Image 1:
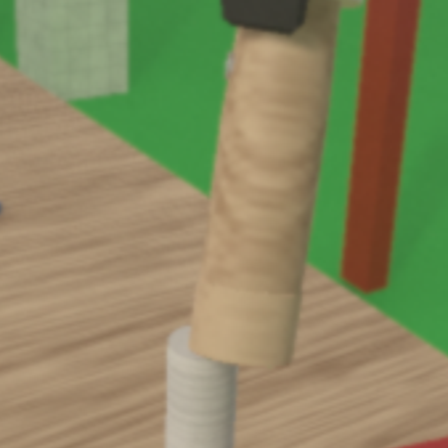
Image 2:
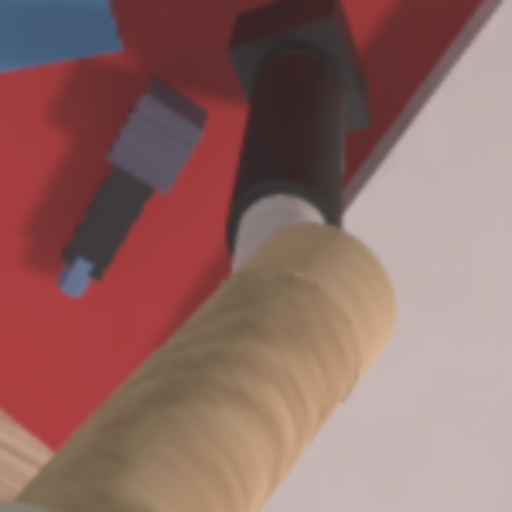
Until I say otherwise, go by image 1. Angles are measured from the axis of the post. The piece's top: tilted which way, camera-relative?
Away from the camera.

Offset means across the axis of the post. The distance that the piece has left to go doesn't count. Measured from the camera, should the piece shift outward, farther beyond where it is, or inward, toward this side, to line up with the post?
Outward

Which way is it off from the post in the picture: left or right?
Right

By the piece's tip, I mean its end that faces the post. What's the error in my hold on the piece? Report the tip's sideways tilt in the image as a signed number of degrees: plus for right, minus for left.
-6°

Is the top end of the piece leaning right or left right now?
Right

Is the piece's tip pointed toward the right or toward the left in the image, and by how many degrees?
Toward the left, 6°
